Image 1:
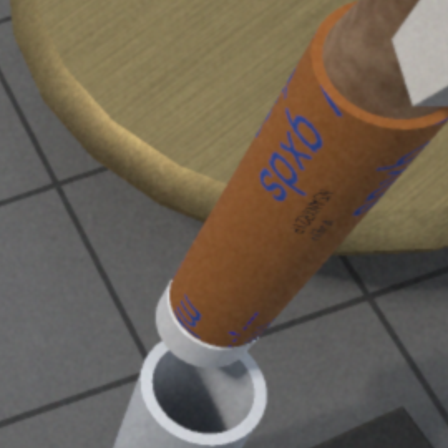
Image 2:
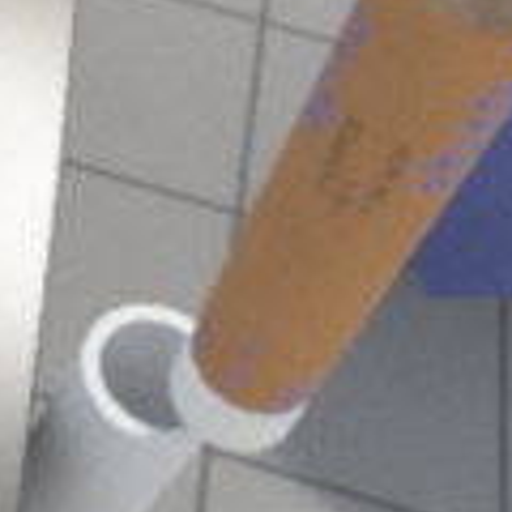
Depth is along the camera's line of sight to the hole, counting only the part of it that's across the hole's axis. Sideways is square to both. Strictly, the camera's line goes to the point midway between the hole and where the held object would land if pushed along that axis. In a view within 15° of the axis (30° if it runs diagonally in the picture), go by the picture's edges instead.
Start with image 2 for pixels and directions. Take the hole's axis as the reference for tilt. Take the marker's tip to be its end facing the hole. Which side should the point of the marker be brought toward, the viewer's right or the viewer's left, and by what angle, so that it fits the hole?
The viewer's left, 5°
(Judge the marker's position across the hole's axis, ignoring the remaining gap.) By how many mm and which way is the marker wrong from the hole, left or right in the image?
6.9 mm right
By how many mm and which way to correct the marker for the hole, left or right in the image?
6.9 mm left
